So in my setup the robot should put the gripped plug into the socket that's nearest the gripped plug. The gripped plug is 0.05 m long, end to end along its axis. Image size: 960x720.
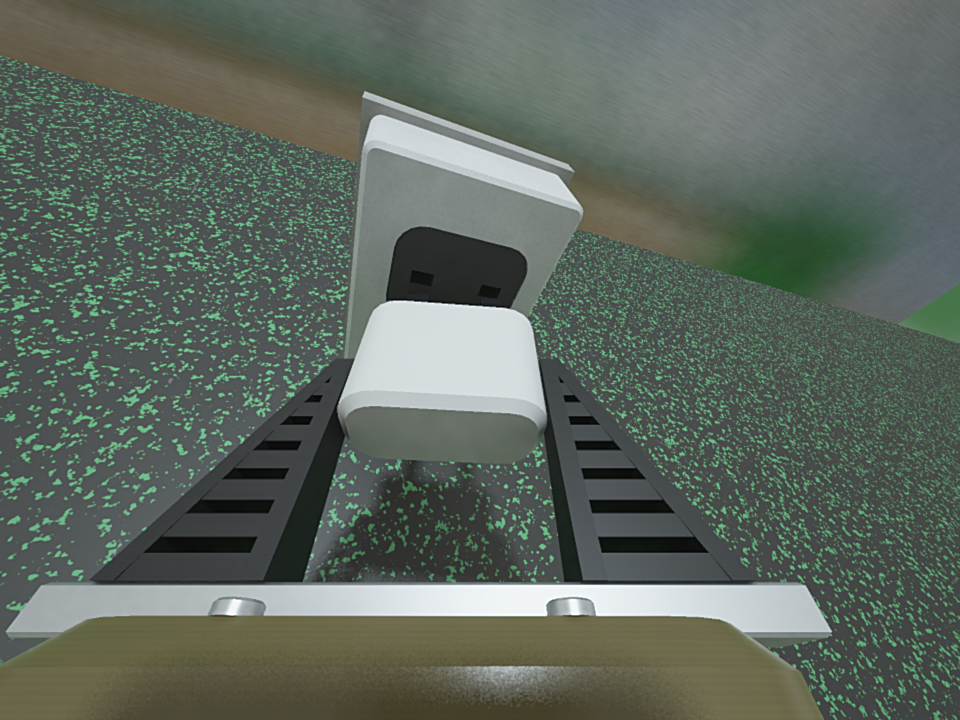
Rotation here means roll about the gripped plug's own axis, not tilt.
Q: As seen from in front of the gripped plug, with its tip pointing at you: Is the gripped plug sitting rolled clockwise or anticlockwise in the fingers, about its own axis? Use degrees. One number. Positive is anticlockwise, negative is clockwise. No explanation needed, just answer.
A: 5

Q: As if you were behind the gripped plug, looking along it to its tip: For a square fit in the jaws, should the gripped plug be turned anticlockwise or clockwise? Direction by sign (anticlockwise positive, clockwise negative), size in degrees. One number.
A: 5

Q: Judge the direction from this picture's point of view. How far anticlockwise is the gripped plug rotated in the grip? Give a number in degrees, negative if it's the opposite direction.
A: -5
